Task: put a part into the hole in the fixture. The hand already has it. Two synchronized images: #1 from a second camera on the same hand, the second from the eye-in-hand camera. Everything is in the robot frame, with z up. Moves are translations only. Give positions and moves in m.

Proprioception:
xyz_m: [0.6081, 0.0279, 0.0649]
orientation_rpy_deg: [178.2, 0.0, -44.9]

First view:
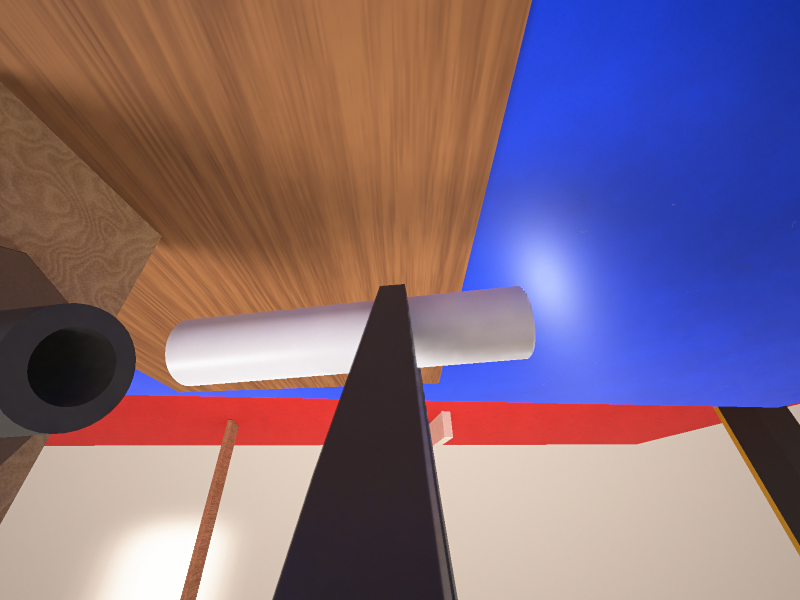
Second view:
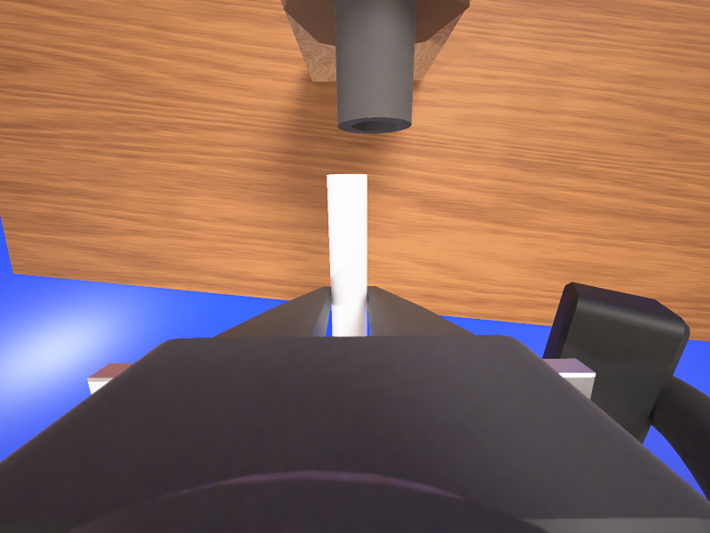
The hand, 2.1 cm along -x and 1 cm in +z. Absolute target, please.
[0.5871, 0.0279, 0.0749]
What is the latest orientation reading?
[178.2, 0.0, -44.9]
